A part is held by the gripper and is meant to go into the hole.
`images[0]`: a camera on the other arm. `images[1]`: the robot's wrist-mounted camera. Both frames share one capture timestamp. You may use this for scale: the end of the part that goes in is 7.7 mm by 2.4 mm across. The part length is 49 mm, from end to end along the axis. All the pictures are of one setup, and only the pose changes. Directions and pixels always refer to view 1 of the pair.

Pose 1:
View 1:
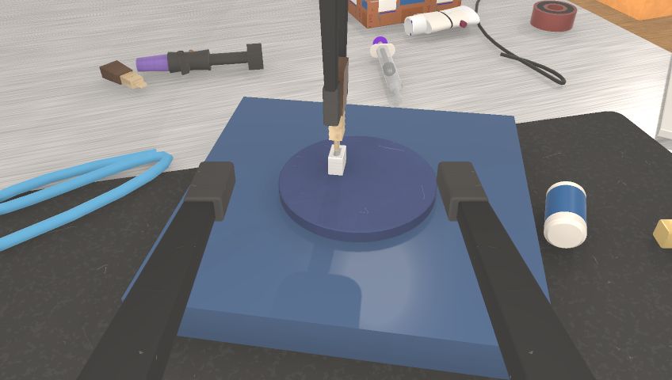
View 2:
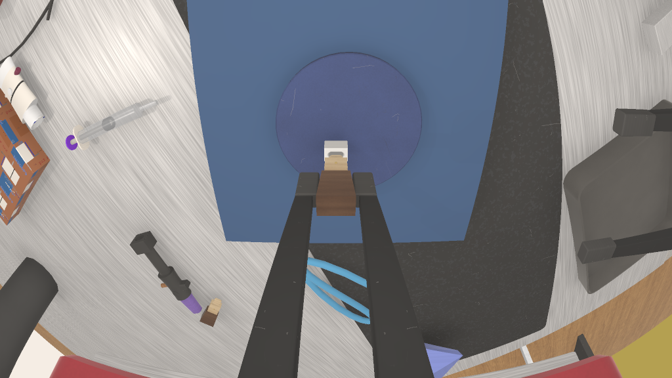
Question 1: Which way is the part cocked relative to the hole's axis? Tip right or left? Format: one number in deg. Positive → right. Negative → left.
0
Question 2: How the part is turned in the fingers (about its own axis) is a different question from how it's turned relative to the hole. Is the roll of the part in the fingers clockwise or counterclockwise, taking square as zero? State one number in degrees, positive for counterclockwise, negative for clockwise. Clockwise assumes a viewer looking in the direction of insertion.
0

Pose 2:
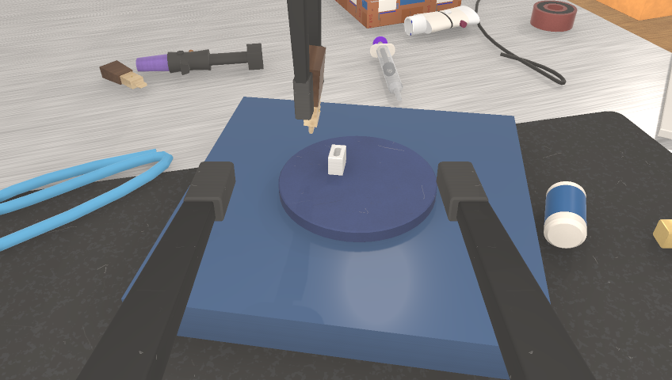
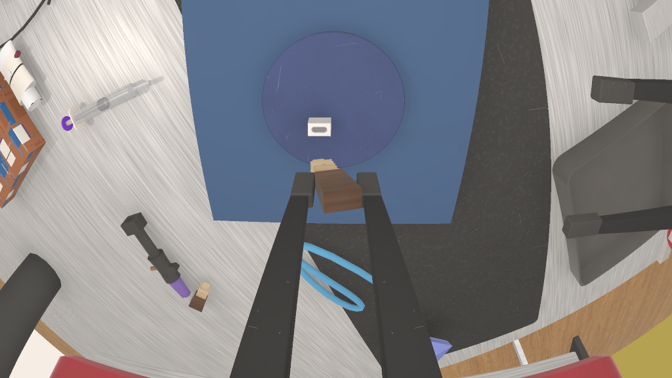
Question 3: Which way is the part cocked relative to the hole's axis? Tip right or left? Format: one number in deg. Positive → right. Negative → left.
-2
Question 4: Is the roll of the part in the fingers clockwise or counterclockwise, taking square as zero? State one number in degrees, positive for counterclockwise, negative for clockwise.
1

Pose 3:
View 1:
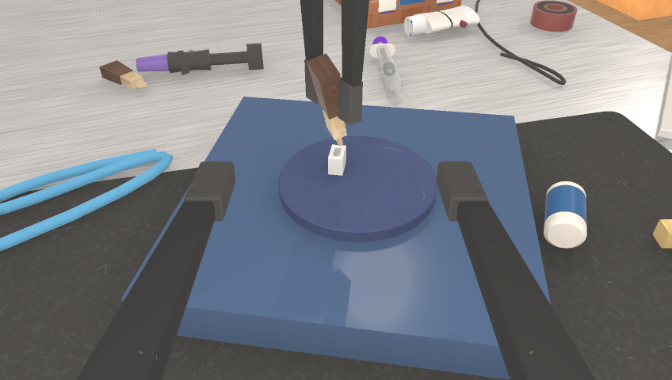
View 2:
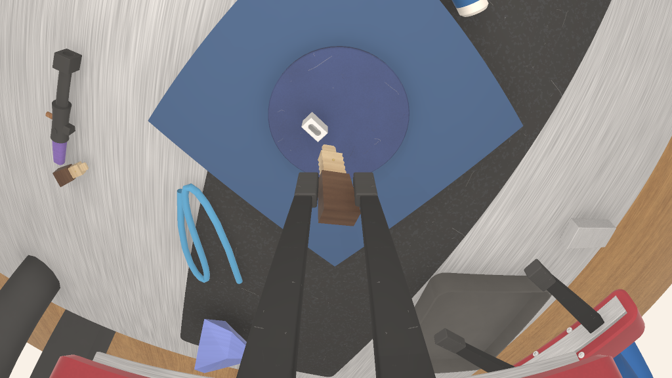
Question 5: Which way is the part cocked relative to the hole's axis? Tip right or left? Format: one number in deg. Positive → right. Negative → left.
8
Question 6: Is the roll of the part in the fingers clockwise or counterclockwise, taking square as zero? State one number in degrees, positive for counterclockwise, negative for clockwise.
-17

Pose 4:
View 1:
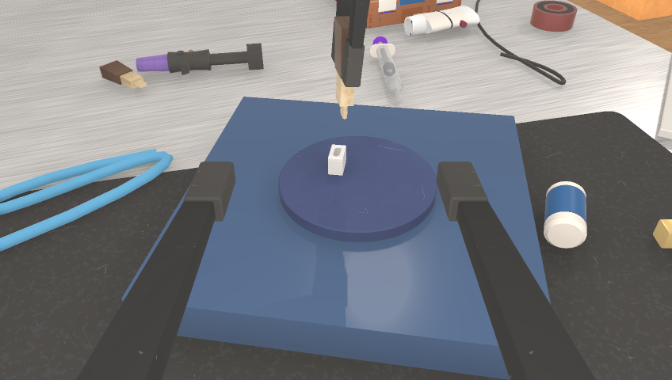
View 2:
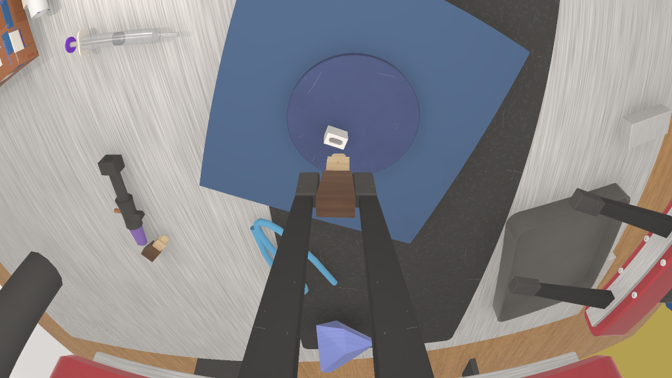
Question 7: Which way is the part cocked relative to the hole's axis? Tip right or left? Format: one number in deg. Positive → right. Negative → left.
-2
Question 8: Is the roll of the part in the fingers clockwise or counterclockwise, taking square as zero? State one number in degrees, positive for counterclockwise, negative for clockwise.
0

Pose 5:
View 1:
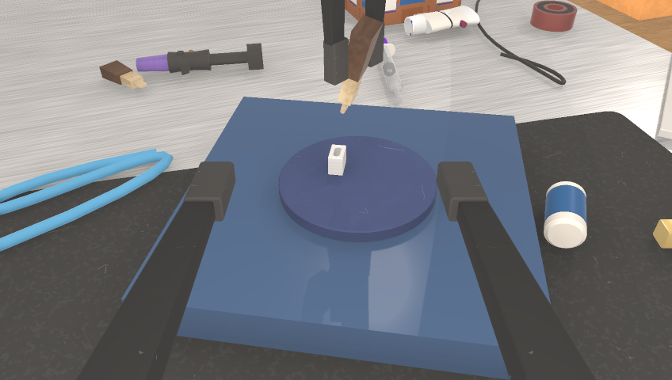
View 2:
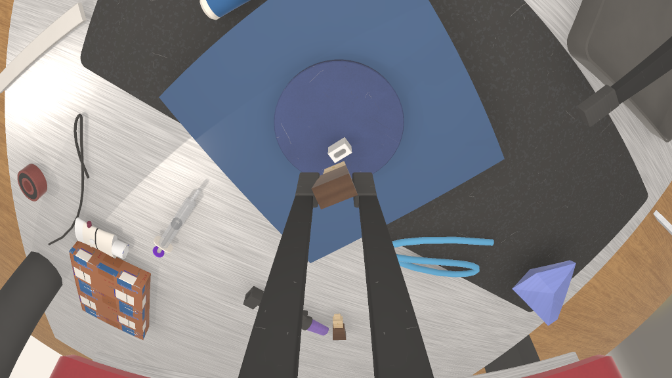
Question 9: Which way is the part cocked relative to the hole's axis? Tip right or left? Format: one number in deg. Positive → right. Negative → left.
-12
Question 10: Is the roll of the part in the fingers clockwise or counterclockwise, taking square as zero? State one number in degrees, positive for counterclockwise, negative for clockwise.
23
